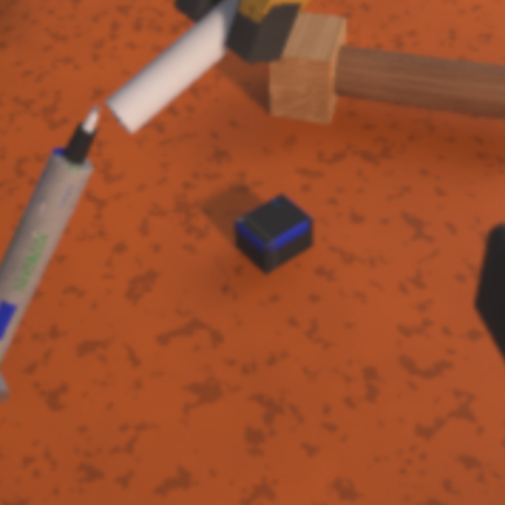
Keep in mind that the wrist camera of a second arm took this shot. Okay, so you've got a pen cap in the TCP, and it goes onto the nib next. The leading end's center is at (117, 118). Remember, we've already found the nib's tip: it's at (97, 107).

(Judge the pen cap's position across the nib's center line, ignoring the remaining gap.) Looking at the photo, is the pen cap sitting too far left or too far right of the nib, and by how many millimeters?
Too far right, 6.0 mm

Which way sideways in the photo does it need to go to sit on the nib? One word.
left

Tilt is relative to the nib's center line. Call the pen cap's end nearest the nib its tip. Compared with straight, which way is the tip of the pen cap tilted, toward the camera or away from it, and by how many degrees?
Toward the camera, 25°

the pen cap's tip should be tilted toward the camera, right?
no

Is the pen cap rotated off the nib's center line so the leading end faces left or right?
Left

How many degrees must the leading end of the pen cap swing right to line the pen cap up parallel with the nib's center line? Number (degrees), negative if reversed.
+24

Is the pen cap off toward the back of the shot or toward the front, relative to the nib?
Toward the front

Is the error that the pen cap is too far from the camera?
No
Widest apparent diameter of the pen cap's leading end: 42 px
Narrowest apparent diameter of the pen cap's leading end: 3 px
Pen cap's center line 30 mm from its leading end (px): (206, 42)
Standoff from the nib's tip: 3.3 mm
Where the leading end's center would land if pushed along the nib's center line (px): (112, 129)
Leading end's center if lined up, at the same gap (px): (102, 97)
